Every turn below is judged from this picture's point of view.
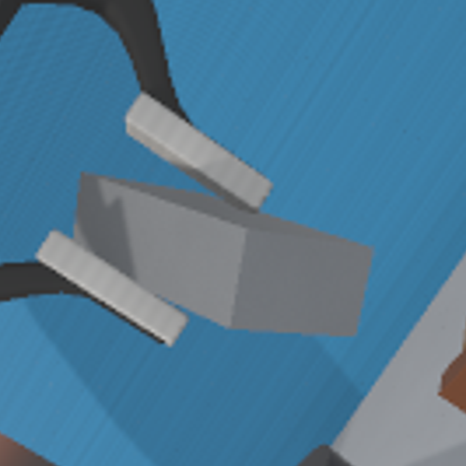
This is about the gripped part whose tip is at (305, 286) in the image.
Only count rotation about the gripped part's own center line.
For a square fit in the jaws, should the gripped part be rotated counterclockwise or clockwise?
Clockwise
